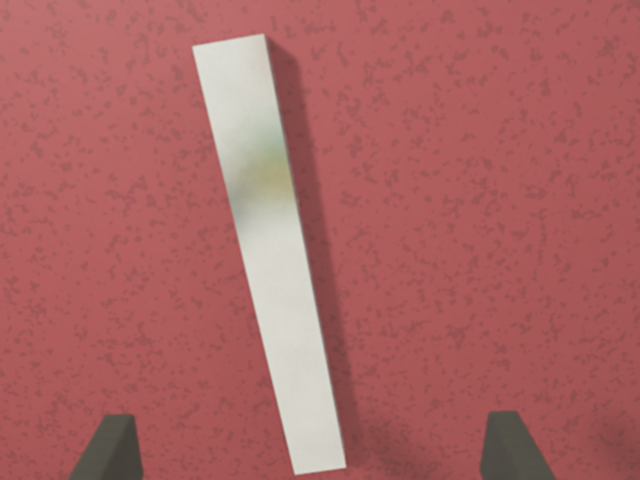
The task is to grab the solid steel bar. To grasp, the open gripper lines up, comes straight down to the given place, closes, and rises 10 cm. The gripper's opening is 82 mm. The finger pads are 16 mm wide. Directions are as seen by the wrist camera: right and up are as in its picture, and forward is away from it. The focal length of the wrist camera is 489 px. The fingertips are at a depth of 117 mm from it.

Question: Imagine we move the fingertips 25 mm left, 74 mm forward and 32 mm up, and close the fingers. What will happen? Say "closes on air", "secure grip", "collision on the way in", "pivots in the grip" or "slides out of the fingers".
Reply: secure grip
